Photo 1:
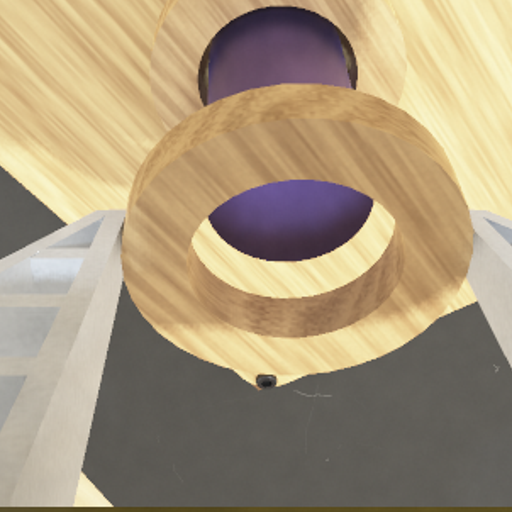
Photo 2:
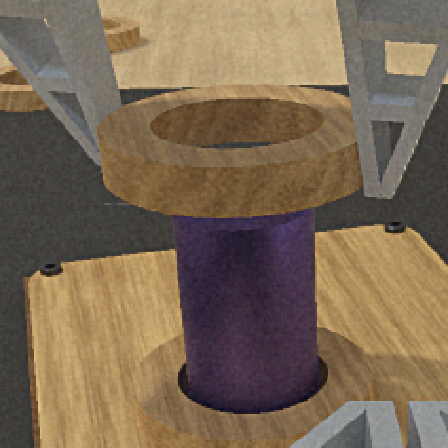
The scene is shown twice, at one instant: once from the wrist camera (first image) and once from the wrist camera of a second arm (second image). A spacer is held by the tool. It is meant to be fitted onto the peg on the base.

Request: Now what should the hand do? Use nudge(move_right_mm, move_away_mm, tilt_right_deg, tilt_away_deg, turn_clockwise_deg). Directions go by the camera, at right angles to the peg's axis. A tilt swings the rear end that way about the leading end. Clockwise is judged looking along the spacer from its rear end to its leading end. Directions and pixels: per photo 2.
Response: nudge(0.1, 0.3, 0, 0, 0)
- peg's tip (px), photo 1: (289, 200)
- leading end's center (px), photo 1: (291, 226)
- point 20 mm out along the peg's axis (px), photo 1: (299, 305)
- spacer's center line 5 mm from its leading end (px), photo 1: (294, 252)
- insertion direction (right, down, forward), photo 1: [0.00, -0.66, 0.75]
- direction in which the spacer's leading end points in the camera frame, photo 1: [0.00, -0.66, 0.75]
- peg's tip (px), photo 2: (242, 202)
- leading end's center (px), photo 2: (240, 168)
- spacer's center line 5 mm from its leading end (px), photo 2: (238, 137)
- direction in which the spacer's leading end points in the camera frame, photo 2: [0.02, 0.84, 0.54]
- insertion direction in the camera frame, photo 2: [0.02, 0.84, 0.54]
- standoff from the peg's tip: 6 mm
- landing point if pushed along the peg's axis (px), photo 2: (242, 203)
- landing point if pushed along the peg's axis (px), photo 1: (288, 198)
